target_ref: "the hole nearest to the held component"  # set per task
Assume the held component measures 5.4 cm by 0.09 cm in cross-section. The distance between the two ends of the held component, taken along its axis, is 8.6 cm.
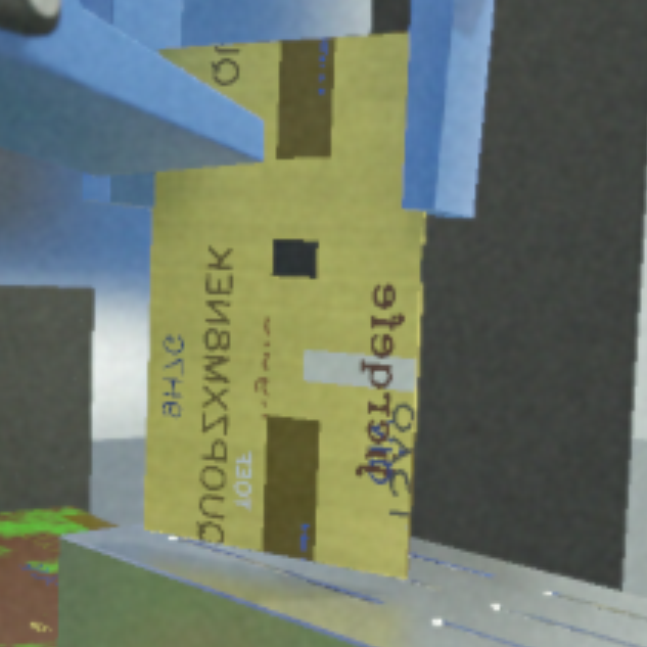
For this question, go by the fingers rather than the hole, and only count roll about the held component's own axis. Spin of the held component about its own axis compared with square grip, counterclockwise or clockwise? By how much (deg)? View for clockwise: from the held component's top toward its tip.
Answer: 10° clockwise
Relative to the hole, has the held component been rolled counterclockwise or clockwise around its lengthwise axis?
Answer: counterclockwise
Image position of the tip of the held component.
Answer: (267, 552)
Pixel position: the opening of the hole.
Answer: (267, 566)
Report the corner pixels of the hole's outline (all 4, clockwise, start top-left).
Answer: (173, 538), (179, 537), (378, 600), (372, 602)
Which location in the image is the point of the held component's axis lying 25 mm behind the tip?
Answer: (272, 408)
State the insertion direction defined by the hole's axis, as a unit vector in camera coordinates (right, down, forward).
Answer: [-0.04, 1.00, 0.09]
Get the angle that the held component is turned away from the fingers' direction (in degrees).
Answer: 0
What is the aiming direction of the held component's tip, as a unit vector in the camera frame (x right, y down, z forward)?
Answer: [-0.04, 0.99, 0.09]
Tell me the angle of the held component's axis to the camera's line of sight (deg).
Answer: 76
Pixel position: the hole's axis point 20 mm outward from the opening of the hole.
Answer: (271, 451)
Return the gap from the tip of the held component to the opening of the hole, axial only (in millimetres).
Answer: 2
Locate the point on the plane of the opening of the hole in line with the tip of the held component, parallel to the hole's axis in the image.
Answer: (266, 566)
